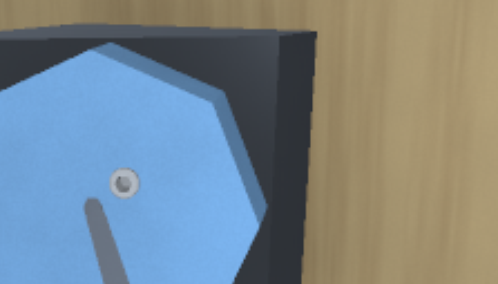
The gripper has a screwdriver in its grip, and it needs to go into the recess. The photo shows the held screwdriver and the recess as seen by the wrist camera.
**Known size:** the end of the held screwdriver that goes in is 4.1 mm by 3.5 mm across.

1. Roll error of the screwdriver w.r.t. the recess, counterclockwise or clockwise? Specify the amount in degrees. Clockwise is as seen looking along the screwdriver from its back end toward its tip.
Hard to tell from this view: probably between 12° clockwise and 20° counterclockwise. I'd look again from closer, or from another side.
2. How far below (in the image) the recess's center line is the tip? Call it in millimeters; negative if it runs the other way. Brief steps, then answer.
Tip at (92, 205), recess at (123, 184)
Gap along the axis ≈ 23.8 mm
Pushed straight in, it lands at (119, 180)
Its miss has a component of 3.1 px up in the image
Scale that way ≈ 4.14 px/mm
Offset = 3.1 / 4.14 = 0.7 mm
Final answer: -0.7
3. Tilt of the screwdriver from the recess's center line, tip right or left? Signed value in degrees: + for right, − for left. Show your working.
Tip at (92, 205)
30 mm back along its center line: (105, 246)
If it were straight, that would be at (48, 246)
The difference has a component of 53.6 px right
At about 5.18 px/mm, that's 53.6 / 5.18 = 10.3 mm
Its back end leans asin(10.3 / 30) = 20° that way, so its tip points left
Final answer: -20
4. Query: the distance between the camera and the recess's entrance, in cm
21.7 cm
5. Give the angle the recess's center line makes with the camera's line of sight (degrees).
19
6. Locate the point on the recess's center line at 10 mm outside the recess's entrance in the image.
(112, 194)
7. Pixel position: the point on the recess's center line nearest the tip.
(96, 209)
